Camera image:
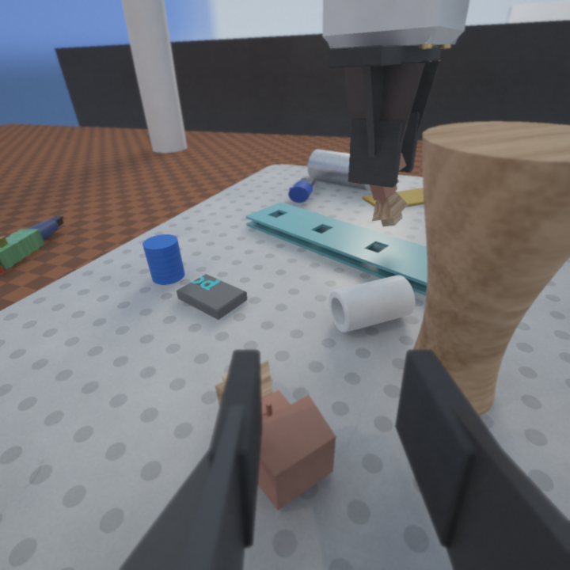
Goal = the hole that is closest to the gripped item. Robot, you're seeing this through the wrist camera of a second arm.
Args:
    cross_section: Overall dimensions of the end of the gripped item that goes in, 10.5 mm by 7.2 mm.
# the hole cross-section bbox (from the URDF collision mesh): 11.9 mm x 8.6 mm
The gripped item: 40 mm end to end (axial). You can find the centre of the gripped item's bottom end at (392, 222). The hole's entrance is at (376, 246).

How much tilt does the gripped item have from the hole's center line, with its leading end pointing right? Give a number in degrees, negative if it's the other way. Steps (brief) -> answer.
Leading end at (392, 222)
10 mm back along its center line: (388, 205)
If it were straight, that would be at (395, 204)
The difference has a component of 6.8 px left
At about 1.94 px/mm, that's 6.8 / 1.94 = 3.5 mm
Its top leans asin(3.5 / 10) = 20° that way, so its leading end points right
Final answer: 20
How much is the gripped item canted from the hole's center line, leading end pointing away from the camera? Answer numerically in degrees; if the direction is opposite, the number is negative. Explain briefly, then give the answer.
Leading end at (392, 222)
10 mm back along its center line: (388, 205)
If it were straight, that would be at (395, 204)
The difference has a component of 0.5 px away from the camera
At about 0.66 px/mm, that's 0.5 / 0.66 = 0.8 mm
Its top leans asin(0.8 / 10) = 5° that way, so its leading end points towards the camera
Final answer: -5
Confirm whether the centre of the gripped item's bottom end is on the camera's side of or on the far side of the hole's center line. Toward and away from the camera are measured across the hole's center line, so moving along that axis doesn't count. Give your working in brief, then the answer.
Leading end at (392, 222), hole at (376, 246)
Gap along the axis ≈ 13.1 mm
Pushed straight in, it lands at (389, 244)
Its miss has a component of 3.9 px away from the camera
Scale that way ≈ 0.79 px/mm
Offset = 3.9 / 0.79 = 4.9 mm
Final answer: far side
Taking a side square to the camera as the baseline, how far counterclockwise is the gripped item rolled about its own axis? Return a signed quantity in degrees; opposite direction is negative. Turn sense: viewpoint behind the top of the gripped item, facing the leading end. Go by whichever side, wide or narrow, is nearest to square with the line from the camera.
-29
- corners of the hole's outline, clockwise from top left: (364, 248), (375, 241), (389, 245), (377, 252)
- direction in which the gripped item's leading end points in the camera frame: [0.35, 0.86, 0.37]
